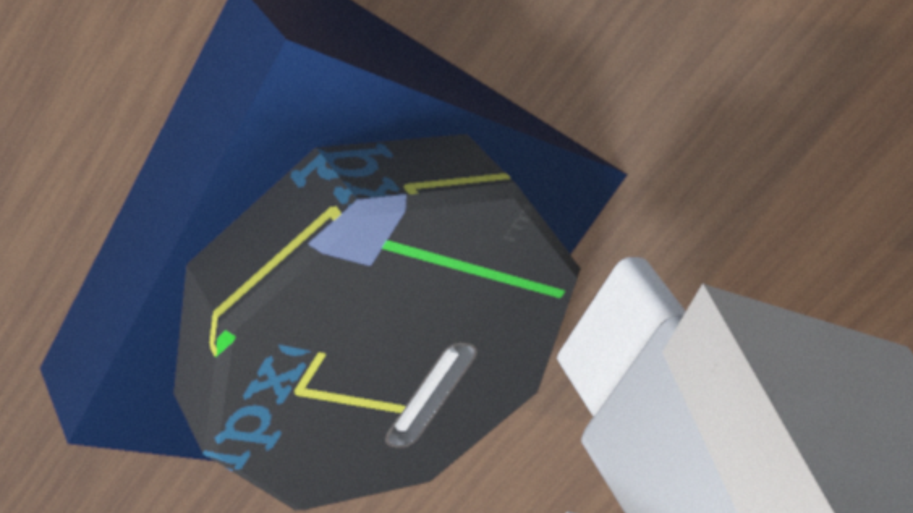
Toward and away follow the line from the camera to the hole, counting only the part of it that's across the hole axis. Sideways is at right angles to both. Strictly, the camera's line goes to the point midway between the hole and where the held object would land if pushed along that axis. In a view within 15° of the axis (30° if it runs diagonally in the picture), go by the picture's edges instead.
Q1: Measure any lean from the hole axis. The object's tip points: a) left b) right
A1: b

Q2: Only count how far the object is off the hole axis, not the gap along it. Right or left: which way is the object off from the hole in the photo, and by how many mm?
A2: Right, 23.6 mm

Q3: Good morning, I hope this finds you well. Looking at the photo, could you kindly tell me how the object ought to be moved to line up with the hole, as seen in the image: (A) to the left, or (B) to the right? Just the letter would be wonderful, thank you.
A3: A

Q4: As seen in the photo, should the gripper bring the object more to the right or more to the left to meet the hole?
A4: It should bring it more to the left.

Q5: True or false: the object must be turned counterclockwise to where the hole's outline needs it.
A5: False

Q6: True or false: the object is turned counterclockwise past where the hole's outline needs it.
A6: True

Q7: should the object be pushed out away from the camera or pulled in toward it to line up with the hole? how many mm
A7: pushed out away from the camera, 7.5 mm
